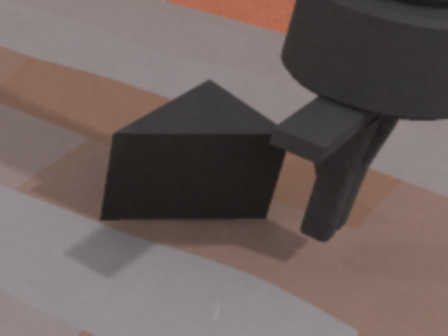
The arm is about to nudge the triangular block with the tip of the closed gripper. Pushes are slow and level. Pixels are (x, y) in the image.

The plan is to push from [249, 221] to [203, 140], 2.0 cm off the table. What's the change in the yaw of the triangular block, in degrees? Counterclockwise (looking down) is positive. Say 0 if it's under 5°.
43
